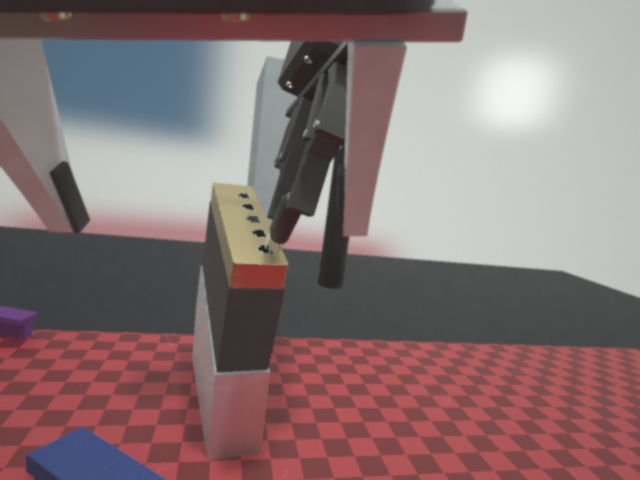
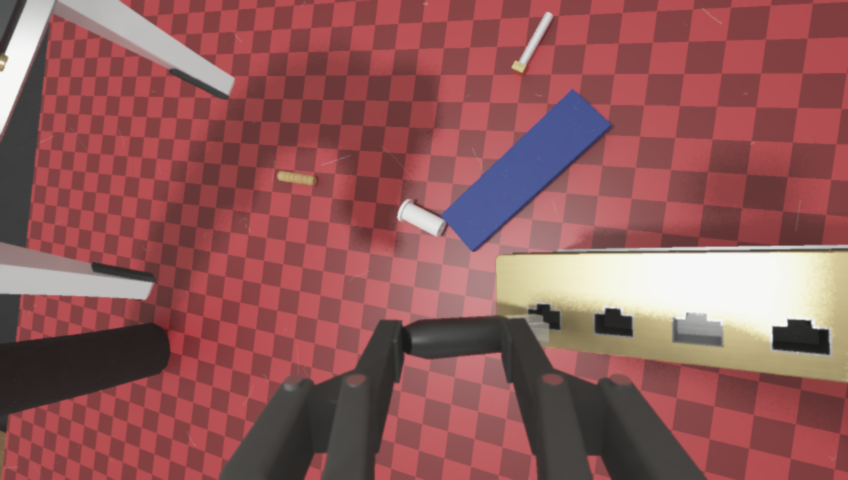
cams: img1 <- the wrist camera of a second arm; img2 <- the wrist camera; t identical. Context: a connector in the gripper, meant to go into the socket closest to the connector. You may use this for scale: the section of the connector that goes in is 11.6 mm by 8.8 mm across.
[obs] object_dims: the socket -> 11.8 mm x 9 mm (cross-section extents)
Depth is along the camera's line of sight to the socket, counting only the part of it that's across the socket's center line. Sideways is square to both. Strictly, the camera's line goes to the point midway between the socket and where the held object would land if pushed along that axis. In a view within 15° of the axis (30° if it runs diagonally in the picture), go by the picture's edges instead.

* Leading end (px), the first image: (273, 245)
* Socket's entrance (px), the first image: (266, 249)
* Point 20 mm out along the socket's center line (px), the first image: (271, 221)
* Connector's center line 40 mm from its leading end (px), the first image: (289, 210)
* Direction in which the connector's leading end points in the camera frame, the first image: [-0.32, 0.50, 0.80]
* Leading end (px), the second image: (539, 330)
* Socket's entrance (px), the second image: (543, 319)
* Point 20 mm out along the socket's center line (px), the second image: (523, 327)
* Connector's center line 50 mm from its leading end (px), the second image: (408, 340)
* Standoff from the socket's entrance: 0.32 cm
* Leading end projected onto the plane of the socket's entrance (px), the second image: (542, 328)
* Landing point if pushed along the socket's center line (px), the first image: (272, 250)

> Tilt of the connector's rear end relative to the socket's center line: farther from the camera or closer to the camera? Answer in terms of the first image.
Closer

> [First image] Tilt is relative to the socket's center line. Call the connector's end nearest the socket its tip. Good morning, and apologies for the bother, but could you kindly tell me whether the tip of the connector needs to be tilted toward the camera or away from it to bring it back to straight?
Toward

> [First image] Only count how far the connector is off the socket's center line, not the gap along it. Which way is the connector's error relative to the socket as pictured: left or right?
Right

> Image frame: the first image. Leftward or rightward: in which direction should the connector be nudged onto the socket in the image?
Leftward

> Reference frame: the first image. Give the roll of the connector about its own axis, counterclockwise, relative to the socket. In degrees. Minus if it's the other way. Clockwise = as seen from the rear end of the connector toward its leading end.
0

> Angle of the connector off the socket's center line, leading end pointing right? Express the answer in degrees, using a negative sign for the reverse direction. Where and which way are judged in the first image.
-8

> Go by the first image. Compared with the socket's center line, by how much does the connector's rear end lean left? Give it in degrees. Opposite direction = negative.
-8
